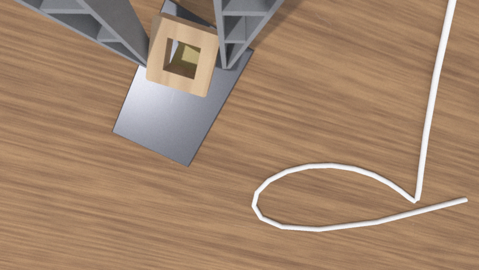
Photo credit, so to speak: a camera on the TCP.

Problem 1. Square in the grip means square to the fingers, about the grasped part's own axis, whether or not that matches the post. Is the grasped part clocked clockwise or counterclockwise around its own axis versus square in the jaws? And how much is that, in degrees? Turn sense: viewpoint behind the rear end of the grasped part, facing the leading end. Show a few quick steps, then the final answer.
Across its leading end, its midline runs from (157, 43) to (216, 62)
Square in the fingers, that would run from (157, 52) to (217, 53)
So it's rolled about 16° clockwise
So: 16 degrees clockwise
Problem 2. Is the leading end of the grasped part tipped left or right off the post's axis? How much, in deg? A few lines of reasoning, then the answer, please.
Leading end at (187, 53)
10 mm back along its center line: (180, 60)
If it were straight, that would be at (182, 56)
The difference has a component of 1.8 px left
At about 2.82 px/mm, that's 1.8 / 2.82 = 0.6 mm
Its rear end leans asin(0.6 / 10) = 3° that way, so its leading end points right
So: 3 degrees right
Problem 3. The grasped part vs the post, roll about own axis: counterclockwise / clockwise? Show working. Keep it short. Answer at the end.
Across its leading end, its midline runs from (157, 43) to (216, 62)
Matched to the post, that would run from (158, 37) to (213, 68)
So it's rolled about 12° counterclockwise
So: counterclockwise
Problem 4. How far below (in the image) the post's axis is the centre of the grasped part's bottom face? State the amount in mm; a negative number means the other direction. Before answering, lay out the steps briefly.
Leading end at (187, 53), post at (186, 61)
Gap along the axis ≈ 4.4 mm
Pushed straight on, it lands at (188, 51)
Its miss has a component of 10.1 px up in the image
Scale that way ≈ 2.55 px/mm
Offset = 10.1 / 2.55 = 4.0 mm
So: -4.0
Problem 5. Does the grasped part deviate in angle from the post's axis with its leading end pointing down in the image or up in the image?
up
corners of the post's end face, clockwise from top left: (179, 41), (205, 56), (193, 81), (168, 67)
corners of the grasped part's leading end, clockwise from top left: (161, 11), (224, 32), (209, 89), (153, 72)
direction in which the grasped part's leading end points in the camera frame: [0.05, -0.52, 0.85]
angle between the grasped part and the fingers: 40 degrees
